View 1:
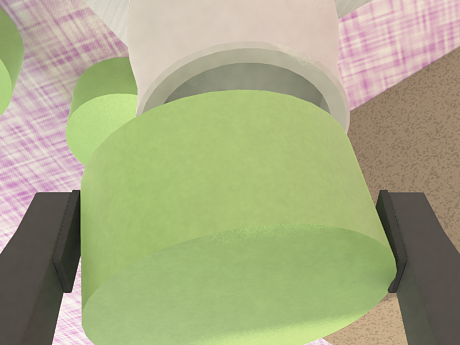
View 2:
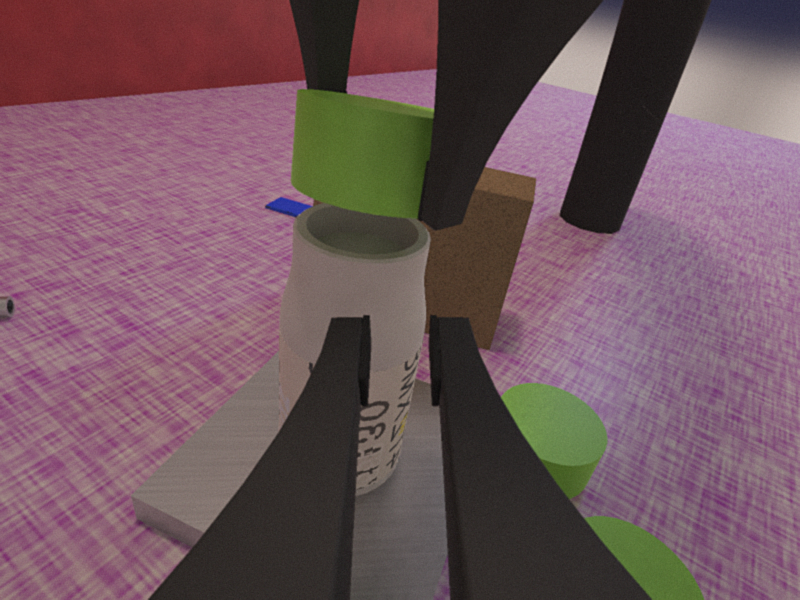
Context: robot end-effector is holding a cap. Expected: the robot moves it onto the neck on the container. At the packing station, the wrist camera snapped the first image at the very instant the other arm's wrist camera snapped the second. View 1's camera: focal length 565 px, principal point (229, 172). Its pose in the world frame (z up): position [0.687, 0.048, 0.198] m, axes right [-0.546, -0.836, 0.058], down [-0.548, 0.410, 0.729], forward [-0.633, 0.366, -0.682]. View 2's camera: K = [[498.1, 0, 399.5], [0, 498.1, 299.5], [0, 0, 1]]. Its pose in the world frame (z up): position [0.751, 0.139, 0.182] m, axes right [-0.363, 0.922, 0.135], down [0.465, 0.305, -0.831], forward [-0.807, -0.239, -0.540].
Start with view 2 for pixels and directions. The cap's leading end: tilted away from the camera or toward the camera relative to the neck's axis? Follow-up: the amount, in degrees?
Toward, 8 deg

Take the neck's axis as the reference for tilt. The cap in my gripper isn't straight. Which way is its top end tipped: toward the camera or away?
Away from the camera.

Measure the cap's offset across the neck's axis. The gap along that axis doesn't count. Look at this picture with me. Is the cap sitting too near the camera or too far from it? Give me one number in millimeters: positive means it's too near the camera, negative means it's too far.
+4.5 mm

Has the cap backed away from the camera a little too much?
No

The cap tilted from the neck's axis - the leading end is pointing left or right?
Left
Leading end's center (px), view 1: (219, 186)
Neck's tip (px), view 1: (243, 135)
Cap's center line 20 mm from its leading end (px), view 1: (238, 285)
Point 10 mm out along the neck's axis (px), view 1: (247, 171)
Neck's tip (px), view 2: (363, 227)
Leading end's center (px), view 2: (377, 192)
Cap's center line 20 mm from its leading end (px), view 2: (387, 121)
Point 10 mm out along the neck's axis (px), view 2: (366, 197)
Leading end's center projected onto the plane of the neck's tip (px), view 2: (372, 234)
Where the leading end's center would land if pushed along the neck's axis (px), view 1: (216, 135)

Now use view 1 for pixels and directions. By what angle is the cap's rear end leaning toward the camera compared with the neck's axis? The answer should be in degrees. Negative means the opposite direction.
-7

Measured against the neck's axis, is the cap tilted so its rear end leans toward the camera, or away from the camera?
Away

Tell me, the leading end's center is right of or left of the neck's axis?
Left

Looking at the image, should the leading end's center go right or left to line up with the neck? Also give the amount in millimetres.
Right, 5.4 mm
